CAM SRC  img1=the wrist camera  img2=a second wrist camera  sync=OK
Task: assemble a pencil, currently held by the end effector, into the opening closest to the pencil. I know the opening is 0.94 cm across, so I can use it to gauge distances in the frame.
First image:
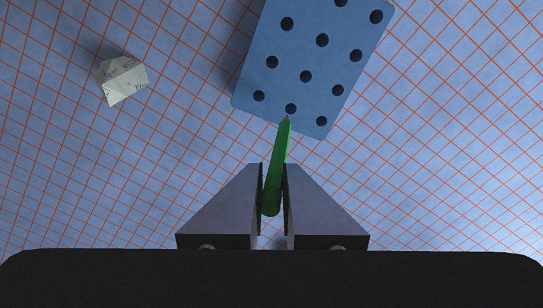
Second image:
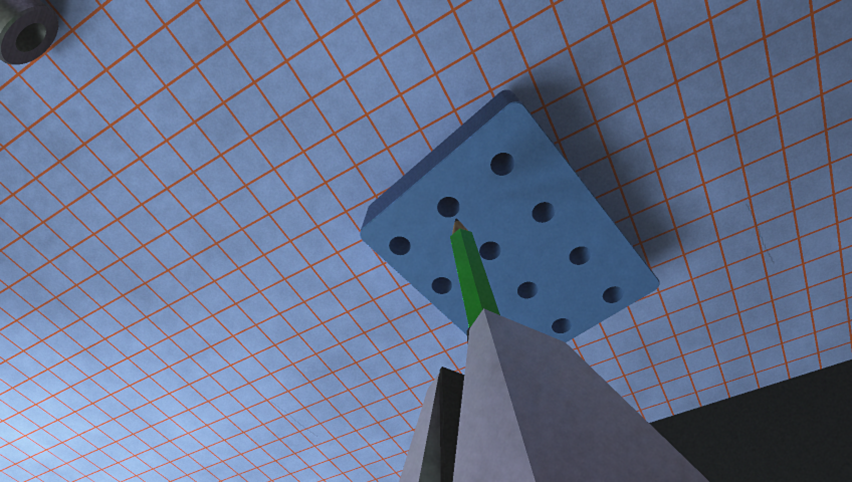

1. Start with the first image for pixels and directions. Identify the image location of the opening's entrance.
(290, 108)
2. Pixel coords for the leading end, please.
(287, 115)
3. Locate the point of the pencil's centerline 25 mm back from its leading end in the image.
(284, 127)
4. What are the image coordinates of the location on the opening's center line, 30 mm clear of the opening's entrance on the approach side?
(293, 122)
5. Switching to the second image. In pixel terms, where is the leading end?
(456, 219)
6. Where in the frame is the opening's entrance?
(448, 207)
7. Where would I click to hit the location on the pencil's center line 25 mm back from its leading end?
(463, 246)
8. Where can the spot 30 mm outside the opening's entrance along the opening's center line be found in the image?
(450, 242)
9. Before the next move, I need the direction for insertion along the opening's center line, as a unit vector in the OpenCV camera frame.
[0.02, -0.48, 0.88]
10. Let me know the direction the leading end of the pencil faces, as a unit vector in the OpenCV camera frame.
[-0.03, -0.40, 0.92]
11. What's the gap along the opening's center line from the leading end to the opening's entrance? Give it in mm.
17.4 mm
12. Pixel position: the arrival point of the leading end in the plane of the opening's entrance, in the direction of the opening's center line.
(454, 200)
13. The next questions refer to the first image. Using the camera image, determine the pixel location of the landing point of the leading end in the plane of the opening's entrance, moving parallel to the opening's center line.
(286, 107)
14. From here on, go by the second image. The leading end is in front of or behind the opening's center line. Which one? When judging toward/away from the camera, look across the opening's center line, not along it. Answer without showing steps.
in front
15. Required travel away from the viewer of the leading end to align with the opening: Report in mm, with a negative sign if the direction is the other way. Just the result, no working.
2.7
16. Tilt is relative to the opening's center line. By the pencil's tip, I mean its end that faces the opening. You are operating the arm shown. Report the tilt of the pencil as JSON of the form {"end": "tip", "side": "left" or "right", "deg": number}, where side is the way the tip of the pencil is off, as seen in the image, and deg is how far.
{"end": "tip", "side": "left", "deg": 3.4}
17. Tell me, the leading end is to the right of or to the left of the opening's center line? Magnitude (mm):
2.7 mm right
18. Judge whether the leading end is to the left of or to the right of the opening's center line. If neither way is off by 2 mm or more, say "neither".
right
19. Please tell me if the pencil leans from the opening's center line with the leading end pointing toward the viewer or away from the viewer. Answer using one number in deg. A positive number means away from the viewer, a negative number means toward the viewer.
5.1
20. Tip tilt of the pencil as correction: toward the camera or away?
As correction, the tip should be tilted 5.1° toward the camera.
